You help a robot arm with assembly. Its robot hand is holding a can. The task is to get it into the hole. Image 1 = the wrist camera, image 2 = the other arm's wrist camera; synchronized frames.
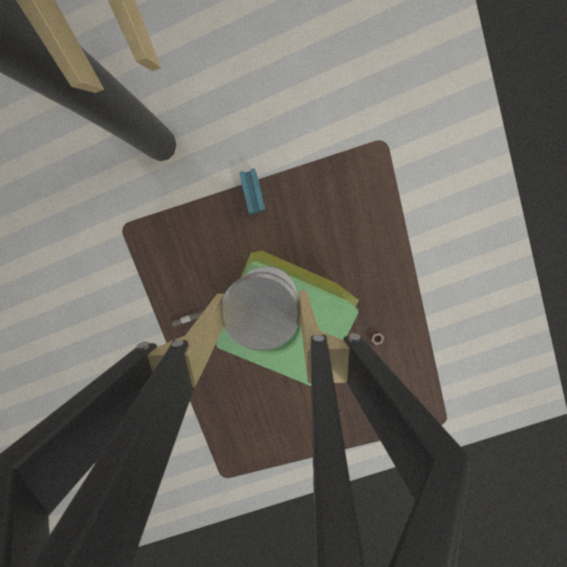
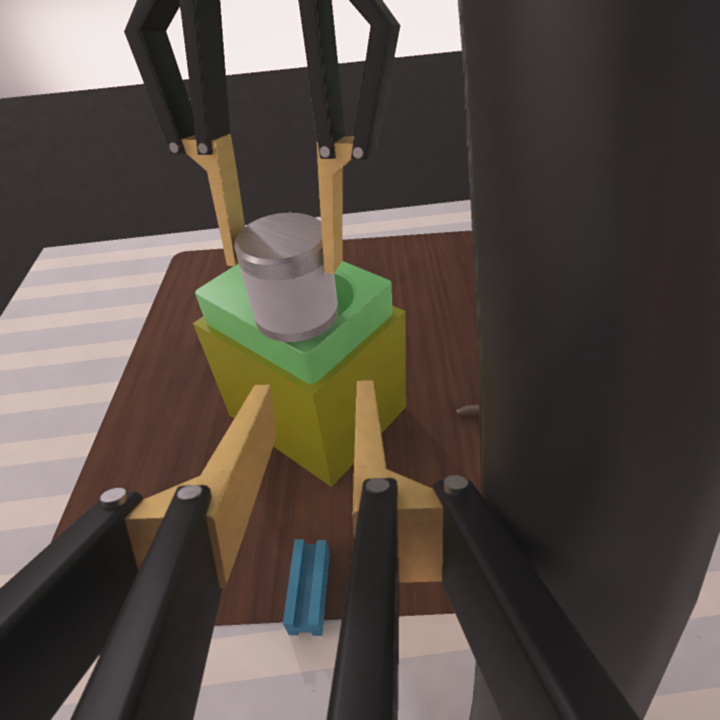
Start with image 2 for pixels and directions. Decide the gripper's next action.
Move the can 10.4 mm to the right and 23.7 mm away from the viewer. Then push it straight in.
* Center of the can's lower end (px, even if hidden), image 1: (267, 295)
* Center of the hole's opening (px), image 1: (269, 323)
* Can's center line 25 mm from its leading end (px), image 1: (264, 302)
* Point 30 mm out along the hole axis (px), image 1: (266, 336)
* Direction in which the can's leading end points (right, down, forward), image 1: [0.01, -0.16, 0.99]
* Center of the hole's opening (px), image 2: (310, 294)
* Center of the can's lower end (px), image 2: (297, 316)
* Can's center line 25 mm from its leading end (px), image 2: (290, 282)
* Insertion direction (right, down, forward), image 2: [0.07, 0.70, 0.71]
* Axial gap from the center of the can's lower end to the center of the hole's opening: 3.0 mm
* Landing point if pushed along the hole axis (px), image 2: (298, 320)
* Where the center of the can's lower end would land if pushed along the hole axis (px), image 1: (267, 294)
